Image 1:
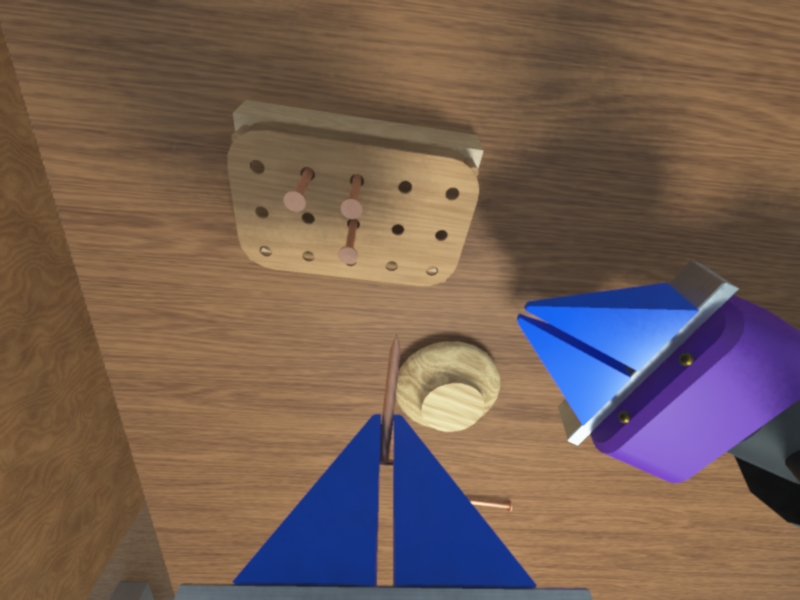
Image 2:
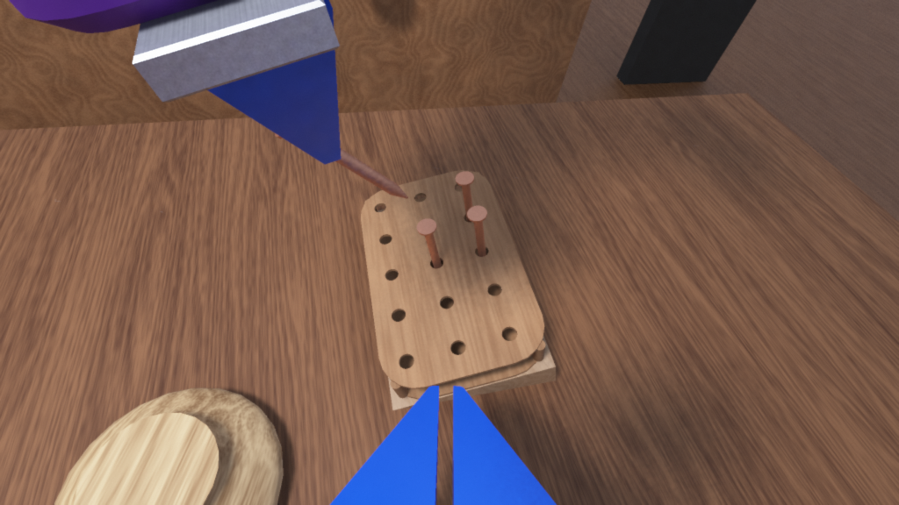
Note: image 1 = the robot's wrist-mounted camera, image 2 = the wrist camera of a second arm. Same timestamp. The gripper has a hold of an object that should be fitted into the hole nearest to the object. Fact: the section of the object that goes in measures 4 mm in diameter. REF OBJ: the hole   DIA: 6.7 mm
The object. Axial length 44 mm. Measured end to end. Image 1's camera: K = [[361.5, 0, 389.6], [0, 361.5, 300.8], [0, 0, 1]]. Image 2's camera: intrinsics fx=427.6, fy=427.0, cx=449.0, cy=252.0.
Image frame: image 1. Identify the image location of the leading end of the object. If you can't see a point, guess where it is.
(397, 334)
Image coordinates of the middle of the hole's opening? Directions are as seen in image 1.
(397, 229)
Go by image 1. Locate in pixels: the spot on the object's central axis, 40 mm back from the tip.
(384, 449)
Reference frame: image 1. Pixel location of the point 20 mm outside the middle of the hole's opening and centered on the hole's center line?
(398, 251)
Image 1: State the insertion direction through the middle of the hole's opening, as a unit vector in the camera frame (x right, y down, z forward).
[0.01, -0.65, 0.76]
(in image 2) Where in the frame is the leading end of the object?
(407, 197)
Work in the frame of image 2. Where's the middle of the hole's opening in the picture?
(446, 302)
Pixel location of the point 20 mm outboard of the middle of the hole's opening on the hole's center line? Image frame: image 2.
(440, 279)
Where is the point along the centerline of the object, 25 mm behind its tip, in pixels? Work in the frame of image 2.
(345, 159)
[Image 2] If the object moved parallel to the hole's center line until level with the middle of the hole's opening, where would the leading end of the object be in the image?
(440, 302)
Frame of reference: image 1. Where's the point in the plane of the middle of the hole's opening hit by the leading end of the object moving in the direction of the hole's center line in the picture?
(395, 234)
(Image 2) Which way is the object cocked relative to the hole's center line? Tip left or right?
right
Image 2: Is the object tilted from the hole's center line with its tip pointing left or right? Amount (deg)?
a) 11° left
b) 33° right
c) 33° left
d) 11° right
b
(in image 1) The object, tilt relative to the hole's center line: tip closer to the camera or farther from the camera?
closer
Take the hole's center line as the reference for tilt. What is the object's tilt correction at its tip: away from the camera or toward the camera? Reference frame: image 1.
The tip needs 33° away from the camera.
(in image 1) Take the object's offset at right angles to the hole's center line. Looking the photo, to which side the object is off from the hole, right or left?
Left
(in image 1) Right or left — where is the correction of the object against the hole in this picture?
Right
